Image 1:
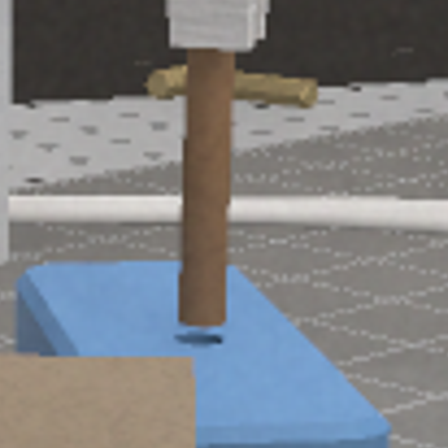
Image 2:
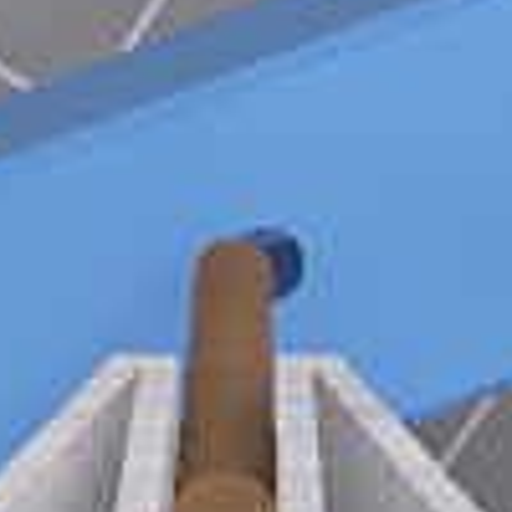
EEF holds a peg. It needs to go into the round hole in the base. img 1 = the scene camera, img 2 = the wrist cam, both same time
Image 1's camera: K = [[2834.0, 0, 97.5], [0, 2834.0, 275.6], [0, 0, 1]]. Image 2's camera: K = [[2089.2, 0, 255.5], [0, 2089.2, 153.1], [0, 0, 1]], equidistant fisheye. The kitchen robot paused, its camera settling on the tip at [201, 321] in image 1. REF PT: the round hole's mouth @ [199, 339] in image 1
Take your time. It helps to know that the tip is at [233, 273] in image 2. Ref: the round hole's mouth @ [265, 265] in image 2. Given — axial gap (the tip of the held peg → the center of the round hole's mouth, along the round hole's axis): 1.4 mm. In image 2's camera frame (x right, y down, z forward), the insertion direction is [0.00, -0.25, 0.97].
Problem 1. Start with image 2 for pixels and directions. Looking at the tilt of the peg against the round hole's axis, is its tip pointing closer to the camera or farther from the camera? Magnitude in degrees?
farther, 1°
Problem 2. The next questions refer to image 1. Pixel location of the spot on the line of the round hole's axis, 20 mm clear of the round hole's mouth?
[202, 161]
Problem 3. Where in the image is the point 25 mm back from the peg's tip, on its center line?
[209, 99]
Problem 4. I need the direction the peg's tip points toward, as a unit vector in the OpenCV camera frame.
[-0.03, 0.98, 0.22]
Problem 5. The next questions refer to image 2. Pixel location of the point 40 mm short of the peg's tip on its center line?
[225, 502]
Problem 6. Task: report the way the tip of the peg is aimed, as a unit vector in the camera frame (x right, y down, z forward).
[0.00, -0.24, 0.97]
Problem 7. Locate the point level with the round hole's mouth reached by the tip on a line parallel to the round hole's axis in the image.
[233, 267]
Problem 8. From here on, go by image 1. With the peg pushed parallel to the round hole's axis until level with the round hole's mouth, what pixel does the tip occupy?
[201, 334]
